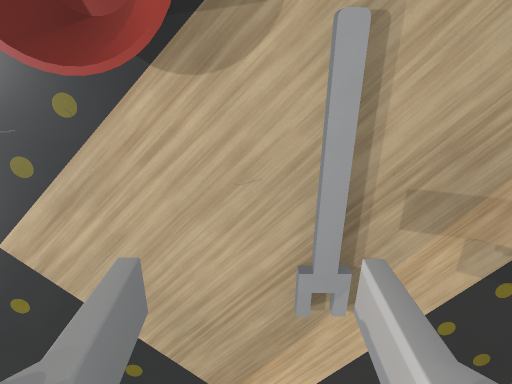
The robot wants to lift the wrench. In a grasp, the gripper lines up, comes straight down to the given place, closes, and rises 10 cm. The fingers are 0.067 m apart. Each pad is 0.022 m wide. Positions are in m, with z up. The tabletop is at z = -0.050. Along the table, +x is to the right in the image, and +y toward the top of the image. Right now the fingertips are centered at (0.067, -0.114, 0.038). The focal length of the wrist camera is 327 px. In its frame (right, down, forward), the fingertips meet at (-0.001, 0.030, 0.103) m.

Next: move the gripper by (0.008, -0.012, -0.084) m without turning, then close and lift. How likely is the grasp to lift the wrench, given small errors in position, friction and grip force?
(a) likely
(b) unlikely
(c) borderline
b

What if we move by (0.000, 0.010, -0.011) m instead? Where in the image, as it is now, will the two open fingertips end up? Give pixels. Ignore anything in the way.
(150, 240) and (351, 241)
